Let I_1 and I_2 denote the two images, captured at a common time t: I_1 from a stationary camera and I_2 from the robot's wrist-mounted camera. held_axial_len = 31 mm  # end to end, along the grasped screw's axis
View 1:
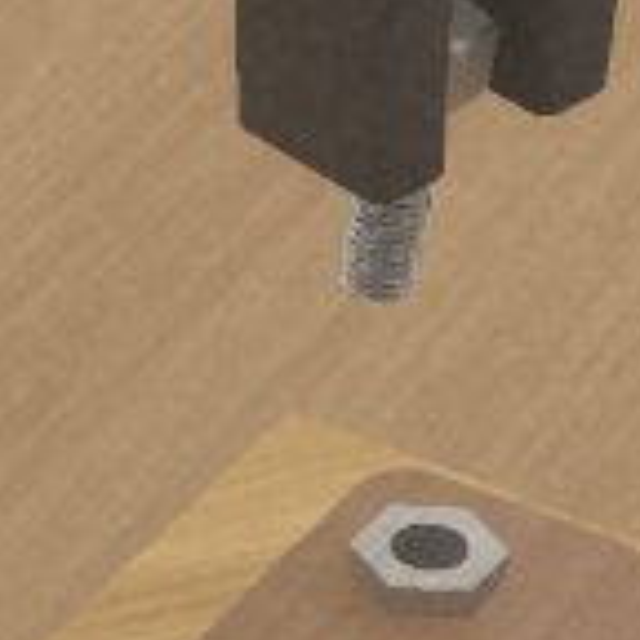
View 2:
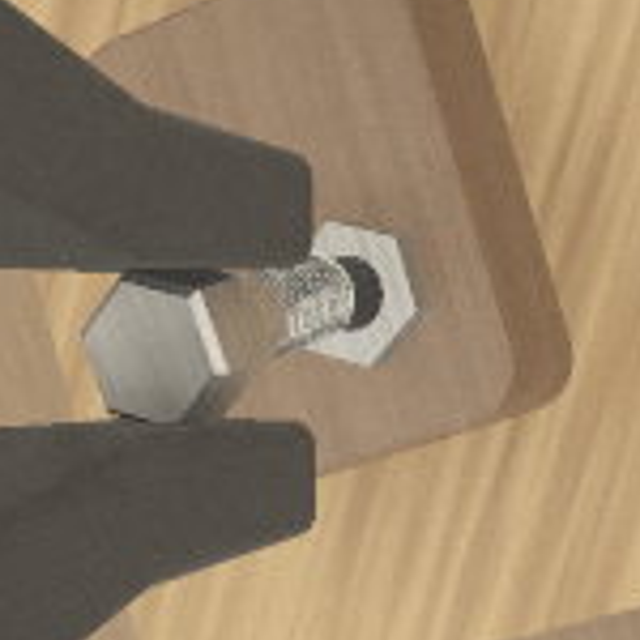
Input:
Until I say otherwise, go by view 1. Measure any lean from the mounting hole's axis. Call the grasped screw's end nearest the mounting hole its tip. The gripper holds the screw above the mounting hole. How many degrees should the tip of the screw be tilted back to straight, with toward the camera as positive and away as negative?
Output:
-5°
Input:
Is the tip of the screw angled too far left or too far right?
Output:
Too far left
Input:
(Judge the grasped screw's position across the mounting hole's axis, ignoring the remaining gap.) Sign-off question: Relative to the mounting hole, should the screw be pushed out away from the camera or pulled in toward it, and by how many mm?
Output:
In toward the camera, 7 mm
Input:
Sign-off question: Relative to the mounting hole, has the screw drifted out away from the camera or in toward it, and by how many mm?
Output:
Out away from the camera, 7 mm
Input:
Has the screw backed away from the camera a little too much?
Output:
Yes
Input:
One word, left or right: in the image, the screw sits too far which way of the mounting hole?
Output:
left
